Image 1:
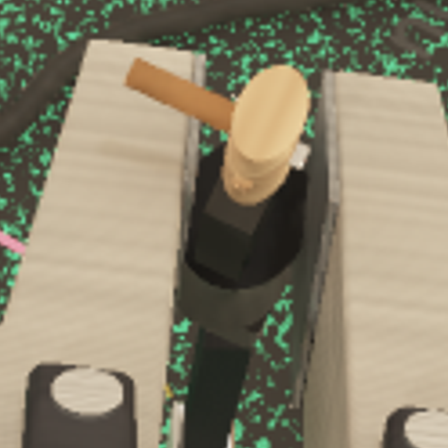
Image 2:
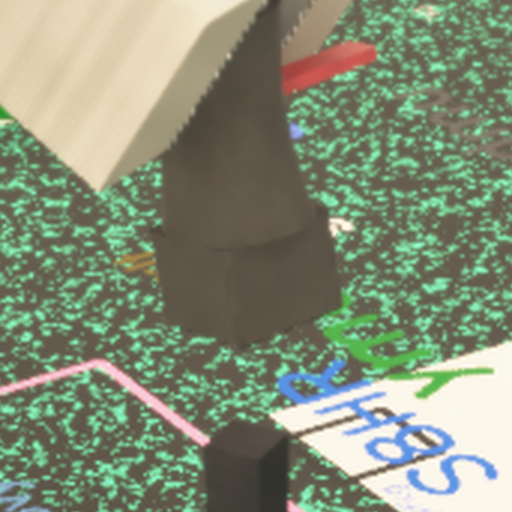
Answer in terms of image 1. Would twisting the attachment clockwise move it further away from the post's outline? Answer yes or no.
Yes
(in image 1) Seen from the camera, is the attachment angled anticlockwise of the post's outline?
No
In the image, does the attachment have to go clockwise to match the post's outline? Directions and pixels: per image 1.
No.
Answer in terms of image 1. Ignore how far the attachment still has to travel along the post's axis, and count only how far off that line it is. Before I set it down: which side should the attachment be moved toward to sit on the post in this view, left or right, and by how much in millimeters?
Right, 1 millimeter
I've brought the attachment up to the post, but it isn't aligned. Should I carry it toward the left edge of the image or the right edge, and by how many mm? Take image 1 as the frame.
The right edge, 1 mm
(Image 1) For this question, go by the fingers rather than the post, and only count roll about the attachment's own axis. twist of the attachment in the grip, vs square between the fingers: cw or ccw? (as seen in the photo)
cw
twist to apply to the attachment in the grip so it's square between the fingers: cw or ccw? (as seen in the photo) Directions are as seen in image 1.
ccw
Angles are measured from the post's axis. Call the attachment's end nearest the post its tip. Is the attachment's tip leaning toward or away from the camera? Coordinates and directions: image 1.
It's leaning away from the camera.
